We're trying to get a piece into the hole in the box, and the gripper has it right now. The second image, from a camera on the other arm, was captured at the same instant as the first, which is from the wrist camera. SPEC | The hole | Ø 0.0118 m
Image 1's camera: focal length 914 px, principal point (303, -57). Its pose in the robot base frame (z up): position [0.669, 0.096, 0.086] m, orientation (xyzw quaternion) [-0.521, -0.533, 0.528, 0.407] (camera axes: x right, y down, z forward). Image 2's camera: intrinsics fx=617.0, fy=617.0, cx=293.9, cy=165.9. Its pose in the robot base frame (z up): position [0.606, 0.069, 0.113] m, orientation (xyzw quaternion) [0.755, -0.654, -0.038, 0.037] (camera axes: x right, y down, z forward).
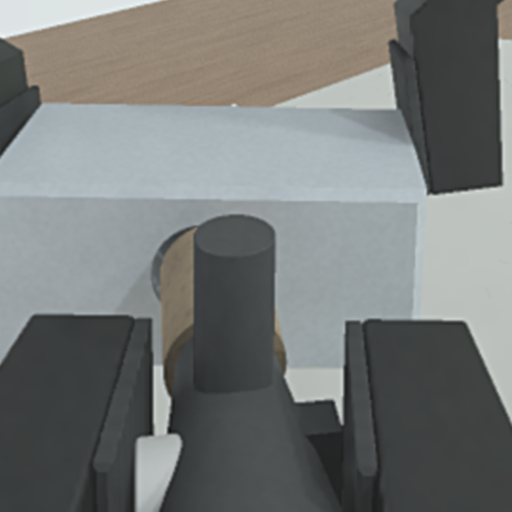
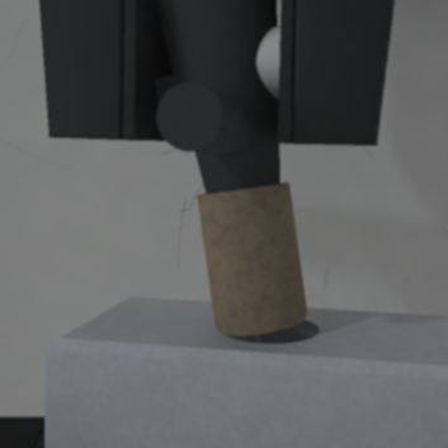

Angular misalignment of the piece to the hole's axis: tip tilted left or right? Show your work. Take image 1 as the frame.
Tip at (212, 269)
30 mm back along its center line: (241, 489)
If it were straight, that would be at (174, 487)
The difference has a component of 67.1 px right
At about 13.46 px/mm, that's 67.1 / 13.46 = 5.0 mm
Its back end leans asin(5.0 / 30) = 10° that way, so its tip points left
So: left

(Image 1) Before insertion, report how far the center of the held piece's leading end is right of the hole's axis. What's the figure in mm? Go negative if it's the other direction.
0.6

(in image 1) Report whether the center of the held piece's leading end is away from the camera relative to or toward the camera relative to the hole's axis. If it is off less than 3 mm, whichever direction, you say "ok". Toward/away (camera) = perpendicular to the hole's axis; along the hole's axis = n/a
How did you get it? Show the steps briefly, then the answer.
Image 1: tip at (212, 269), hole at (205, 275)
Image 2: tip at (262, 322), hole at (270, 328)
Let g be the gap along the axis, d the offset away from image 1's camera, and s the offset to the right in image 1
s ≈ 0.6 mm
In image 1 it looks -0.7 mm out along the axis: 0.52 g + 0.86 d = -0.7
In image 2 it looks 0.7 mm out along the axis: 0.96 g + 0.27 d + 0.09 s = 0.7
Solving: g = 1.1 mm, d = -1.5 mm
So: ok
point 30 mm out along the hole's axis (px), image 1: (164, 492)
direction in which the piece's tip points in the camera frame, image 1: [-0.17, -0.20, 0.97]
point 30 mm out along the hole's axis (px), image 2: (276, 80)
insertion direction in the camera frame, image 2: [-0.02, 1.00, 0.03]
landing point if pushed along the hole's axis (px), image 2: (261, 331)
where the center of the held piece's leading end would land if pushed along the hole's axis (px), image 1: (213, 264)

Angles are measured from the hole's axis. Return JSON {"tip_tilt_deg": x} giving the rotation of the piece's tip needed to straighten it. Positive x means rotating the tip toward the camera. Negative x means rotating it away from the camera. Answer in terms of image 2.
{"tip_tilt_deg": -3}

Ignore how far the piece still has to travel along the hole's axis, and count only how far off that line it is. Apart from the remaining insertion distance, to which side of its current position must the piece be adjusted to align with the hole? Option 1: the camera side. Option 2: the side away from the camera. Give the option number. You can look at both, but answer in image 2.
2

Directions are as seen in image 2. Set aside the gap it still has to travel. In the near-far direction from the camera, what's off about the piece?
It's too near the camera.
